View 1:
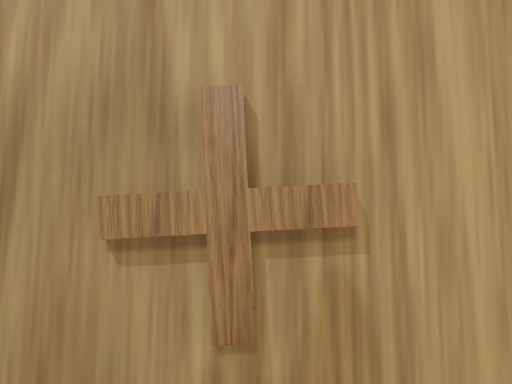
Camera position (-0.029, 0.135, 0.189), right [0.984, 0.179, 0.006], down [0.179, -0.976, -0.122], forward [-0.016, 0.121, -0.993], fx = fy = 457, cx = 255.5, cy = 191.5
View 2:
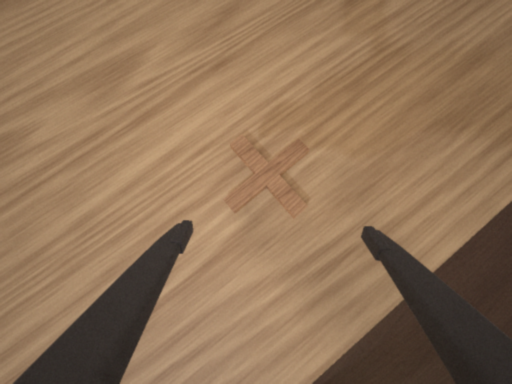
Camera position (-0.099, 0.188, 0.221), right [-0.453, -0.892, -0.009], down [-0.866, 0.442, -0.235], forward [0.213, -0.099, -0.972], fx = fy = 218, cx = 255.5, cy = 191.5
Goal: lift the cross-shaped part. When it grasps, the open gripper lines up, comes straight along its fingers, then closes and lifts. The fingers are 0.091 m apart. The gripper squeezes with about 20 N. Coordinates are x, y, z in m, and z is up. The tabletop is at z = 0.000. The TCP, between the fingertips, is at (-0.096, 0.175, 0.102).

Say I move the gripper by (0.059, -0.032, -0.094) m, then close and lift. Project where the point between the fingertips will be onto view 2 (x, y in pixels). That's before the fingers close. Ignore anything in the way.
(269, 169)

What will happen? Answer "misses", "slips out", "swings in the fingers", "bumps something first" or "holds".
holds

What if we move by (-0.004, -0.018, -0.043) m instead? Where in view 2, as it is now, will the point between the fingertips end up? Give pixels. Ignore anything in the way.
(296, 225)

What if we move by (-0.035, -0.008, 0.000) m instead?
(323, 282)
